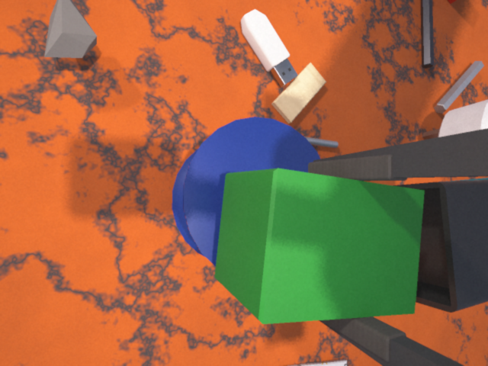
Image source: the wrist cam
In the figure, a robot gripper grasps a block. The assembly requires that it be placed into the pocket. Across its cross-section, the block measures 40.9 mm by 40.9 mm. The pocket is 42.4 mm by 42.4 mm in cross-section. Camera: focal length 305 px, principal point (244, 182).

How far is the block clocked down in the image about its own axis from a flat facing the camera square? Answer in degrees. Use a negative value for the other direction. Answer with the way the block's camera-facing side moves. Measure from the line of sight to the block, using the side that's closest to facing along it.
+7
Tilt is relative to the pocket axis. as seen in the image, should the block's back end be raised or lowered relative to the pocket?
it should be lowered.
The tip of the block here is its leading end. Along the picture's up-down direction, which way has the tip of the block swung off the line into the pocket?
Downward
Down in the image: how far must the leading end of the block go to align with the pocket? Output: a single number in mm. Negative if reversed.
+1.2
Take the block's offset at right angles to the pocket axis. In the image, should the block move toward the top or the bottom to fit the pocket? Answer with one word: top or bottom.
bottom
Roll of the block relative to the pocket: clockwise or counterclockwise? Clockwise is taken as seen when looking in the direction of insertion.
clockwise
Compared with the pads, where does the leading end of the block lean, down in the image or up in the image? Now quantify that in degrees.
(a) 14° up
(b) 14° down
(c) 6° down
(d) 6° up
c
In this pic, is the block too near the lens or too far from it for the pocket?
Too near
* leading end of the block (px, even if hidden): (373, 241)
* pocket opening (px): (395, 241)
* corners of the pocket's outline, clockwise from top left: (354, 193), (439, 187), (451, 306), (361, 281)
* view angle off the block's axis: 44°
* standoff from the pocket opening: 14.7 mm
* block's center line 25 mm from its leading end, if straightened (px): (322, 248)
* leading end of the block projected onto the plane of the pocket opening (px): (400, 237)
